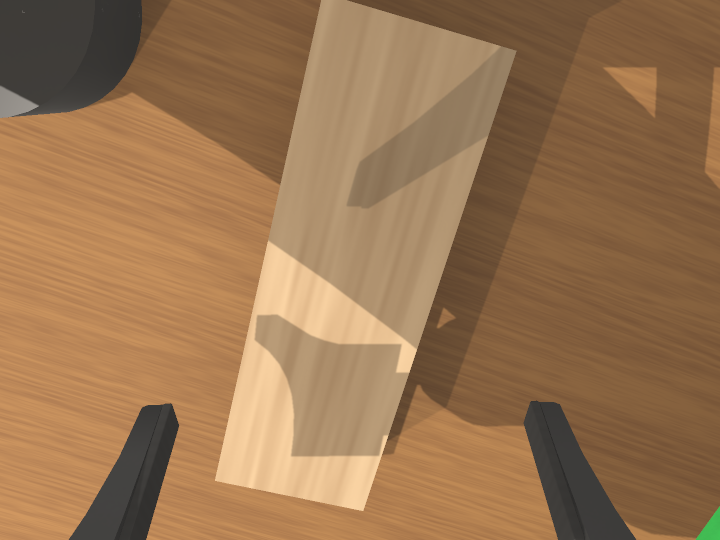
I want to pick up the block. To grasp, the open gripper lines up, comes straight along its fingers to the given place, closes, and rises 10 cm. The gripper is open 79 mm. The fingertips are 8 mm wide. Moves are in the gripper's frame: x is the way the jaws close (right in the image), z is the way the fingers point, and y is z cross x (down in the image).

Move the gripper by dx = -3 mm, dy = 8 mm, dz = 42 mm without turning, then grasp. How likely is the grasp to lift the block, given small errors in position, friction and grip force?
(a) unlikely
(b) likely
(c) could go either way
c

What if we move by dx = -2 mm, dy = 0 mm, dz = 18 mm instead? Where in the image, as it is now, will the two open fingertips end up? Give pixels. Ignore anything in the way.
(186, 354) and (501, 353)

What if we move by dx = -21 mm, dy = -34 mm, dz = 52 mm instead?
(119, 167) and (421, 167)
